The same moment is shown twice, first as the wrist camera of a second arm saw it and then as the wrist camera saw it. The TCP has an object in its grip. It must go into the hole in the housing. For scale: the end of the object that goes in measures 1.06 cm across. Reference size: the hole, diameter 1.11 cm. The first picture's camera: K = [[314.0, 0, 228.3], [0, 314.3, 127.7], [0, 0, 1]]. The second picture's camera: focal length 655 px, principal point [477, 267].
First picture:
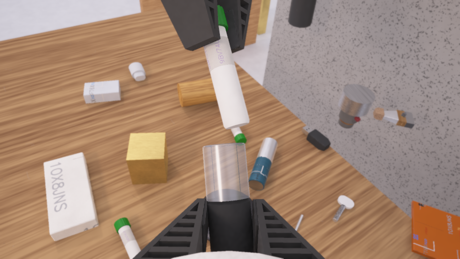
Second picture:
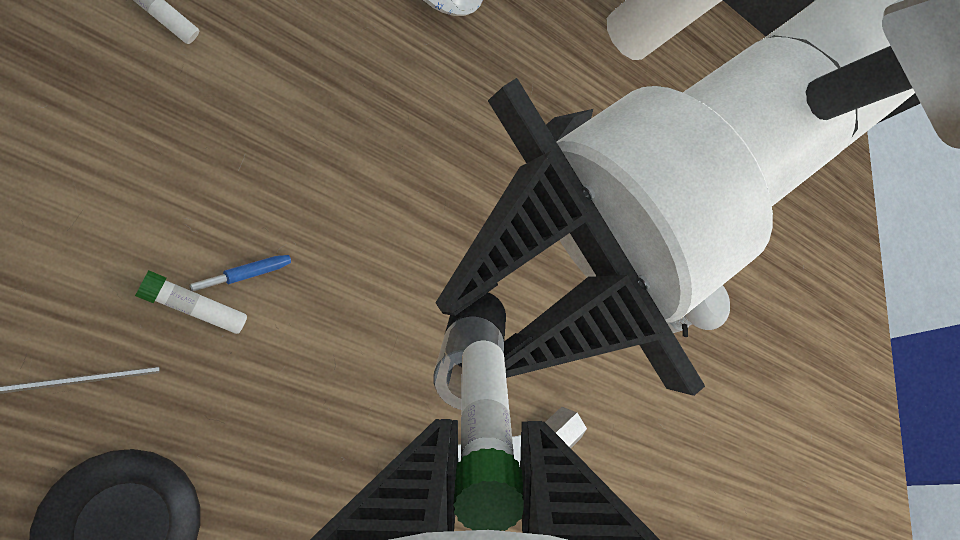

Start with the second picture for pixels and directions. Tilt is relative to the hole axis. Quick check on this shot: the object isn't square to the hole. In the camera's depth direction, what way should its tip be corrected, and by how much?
Away from the camera, 7.2°

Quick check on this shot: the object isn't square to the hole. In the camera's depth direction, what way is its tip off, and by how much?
Toward the camera, 7.2°

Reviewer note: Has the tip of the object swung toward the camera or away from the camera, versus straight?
The tip has swung 7.2° toward the camera.

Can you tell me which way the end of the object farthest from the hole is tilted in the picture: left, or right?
Right

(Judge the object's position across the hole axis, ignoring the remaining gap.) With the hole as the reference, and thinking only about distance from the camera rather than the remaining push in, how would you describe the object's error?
Closer to the camera than the target

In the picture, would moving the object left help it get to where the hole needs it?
Yes

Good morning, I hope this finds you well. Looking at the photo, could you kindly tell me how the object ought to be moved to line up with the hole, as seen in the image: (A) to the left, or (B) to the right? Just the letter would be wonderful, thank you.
A

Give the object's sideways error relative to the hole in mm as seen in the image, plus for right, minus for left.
+3.0 mm
